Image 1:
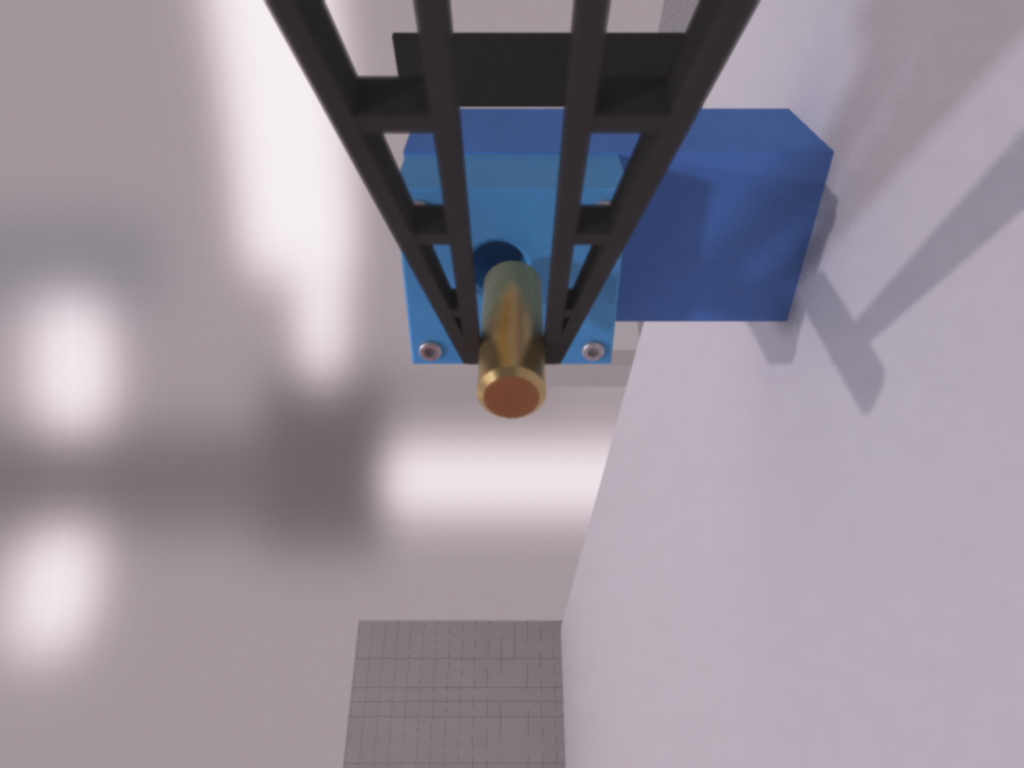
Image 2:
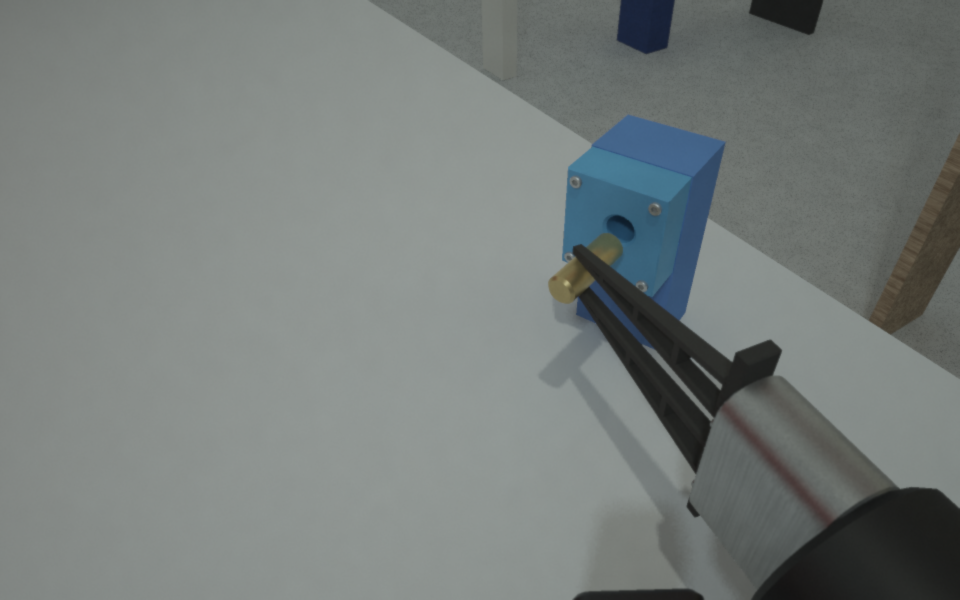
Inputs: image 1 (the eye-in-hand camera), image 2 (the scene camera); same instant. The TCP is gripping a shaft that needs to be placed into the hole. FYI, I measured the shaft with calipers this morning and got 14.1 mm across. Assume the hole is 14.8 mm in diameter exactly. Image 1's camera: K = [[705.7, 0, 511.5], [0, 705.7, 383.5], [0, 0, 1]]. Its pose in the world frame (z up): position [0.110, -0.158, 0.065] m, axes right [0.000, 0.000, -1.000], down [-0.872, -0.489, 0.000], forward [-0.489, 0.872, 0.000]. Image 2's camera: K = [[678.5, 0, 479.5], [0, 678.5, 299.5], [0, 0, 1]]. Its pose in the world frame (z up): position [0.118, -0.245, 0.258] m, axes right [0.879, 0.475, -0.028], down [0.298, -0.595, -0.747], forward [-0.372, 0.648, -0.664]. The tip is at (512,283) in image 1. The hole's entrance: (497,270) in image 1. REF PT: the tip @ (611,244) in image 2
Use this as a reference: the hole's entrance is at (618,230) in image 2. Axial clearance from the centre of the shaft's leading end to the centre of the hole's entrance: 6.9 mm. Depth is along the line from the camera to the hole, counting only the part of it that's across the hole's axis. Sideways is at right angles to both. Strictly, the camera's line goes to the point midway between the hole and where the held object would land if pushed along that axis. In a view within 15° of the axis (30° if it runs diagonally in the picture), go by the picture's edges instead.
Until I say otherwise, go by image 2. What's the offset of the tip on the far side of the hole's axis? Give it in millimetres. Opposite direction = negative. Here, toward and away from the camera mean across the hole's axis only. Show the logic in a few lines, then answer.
Image 2: tip at (611,244), hole at (618,230)
Image 1: tip at (512,283), hole at (497,270)
Let g be the gap along the axis, d the offset away from image 2's camera, and s the offset to the right in image 2
s ≈ 1.9 mm
In image 2 it looks 7.0 mm out along the axis: 0.66 g + 0.75 d = 7.0
In image 1 it looks 3.8 mm across the axis (right is positive): 0.9 d + 0.45 s = 3.8
Solving: g = 6.9 mm, d = 3.3 mm
Answer: 3.3
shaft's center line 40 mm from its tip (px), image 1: (511,388)
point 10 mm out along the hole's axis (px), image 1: (496,289)
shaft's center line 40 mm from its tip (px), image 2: (563,288)
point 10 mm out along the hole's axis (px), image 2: (608,241)
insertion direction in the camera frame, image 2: [0.59, -0.55, 0.59]
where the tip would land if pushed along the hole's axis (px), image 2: (618,237)
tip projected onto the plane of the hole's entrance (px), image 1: (512,269)
